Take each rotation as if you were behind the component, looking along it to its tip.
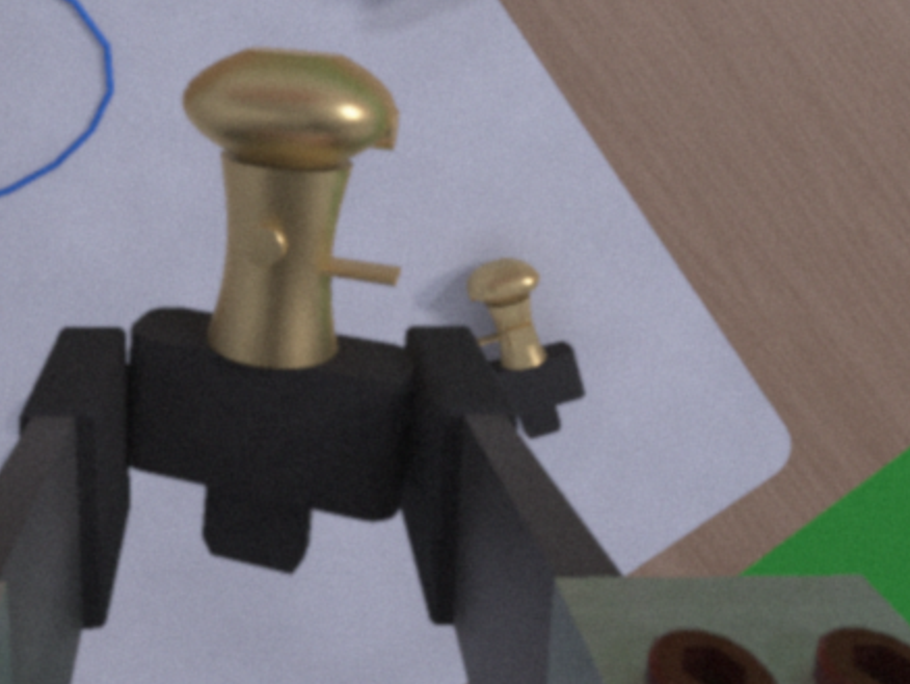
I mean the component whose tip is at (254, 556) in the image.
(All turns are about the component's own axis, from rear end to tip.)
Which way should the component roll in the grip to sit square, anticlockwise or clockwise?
Anticlockwise
